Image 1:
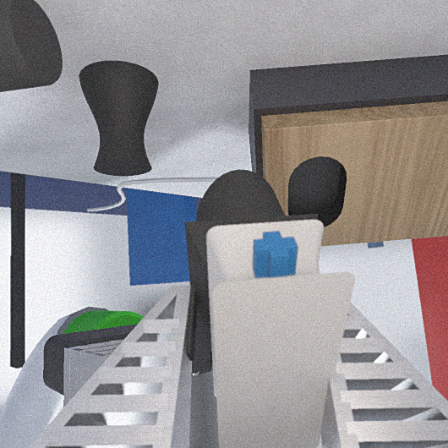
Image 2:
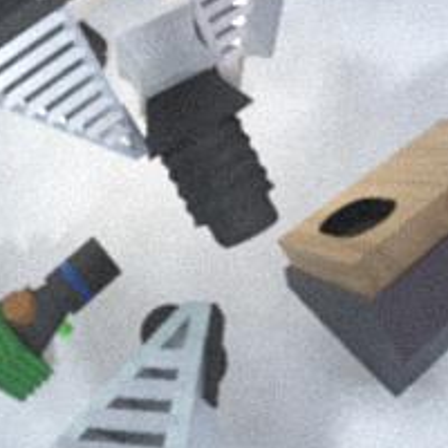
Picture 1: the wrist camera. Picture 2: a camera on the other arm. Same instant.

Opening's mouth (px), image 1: x=316, y=195
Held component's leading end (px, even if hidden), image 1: x=235, y=214
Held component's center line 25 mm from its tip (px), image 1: x=246, y=261
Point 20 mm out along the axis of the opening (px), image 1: x=329, y=230
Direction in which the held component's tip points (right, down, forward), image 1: [-0.15, -0.52, 0.84]
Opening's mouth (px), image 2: x=356, y=216
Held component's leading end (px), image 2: x=248, y=232
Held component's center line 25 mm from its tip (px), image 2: x=208, y=156
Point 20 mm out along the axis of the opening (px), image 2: x=325, y=161
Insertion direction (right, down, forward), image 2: [0.46, 0.83, 0.32]
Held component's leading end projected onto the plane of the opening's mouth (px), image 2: x=273, y=271
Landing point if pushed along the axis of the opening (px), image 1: x=233, y=189

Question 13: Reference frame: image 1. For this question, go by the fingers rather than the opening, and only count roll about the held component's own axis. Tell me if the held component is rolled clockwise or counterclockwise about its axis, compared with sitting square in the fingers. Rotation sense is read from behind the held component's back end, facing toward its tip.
Clockwise

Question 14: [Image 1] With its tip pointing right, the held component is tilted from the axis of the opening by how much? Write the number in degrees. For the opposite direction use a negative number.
-6

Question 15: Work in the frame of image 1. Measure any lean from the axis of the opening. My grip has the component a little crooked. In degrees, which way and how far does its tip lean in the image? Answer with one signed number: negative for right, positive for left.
6°

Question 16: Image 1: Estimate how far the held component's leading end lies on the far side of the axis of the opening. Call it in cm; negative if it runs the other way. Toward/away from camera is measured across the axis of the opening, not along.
-1.06

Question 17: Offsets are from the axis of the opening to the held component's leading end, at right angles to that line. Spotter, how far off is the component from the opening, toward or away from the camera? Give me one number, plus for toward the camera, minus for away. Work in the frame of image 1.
+10.6 mm

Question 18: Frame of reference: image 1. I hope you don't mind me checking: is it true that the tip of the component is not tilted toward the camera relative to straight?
Yes

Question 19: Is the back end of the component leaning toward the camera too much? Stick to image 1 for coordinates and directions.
Yes

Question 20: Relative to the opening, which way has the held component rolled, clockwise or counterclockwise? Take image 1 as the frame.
Clockwise

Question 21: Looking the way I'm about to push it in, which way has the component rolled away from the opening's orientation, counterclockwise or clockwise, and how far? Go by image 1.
Clockwise, 5°.
